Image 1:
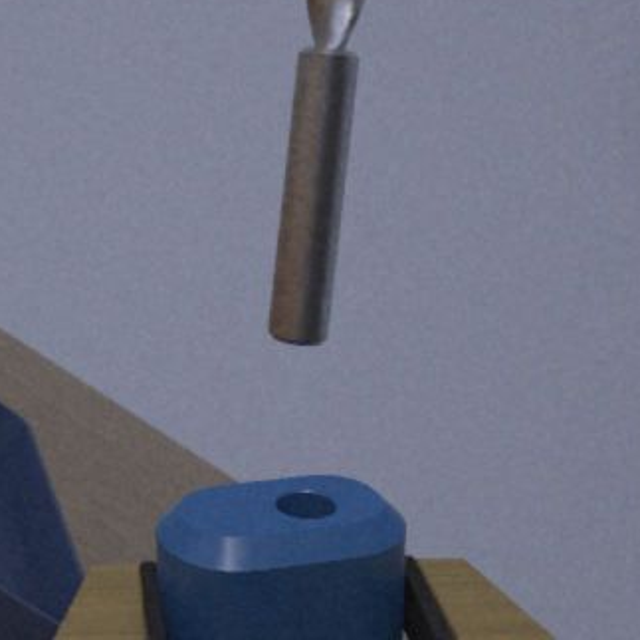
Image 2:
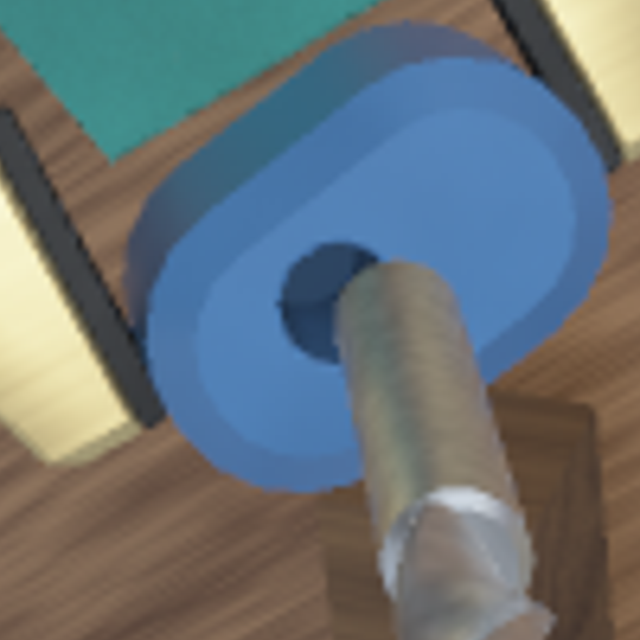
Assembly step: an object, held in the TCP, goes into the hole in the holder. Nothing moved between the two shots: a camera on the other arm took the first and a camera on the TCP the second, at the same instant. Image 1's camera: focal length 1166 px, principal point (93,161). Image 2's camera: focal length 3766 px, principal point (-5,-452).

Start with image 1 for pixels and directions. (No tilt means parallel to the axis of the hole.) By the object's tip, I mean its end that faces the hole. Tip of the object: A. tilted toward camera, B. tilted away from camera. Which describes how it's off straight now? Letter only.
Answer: A
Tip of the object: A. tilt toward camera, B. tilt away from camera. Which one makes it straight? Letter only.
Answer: B
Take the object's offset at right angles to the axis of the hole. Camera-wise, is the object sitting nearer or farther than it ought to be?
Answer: nearer
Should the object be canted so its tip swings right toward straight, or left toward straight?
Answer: Right
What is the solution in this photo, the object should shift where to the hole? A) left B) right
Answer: B
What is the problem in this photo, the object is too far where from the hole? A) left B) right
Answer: A
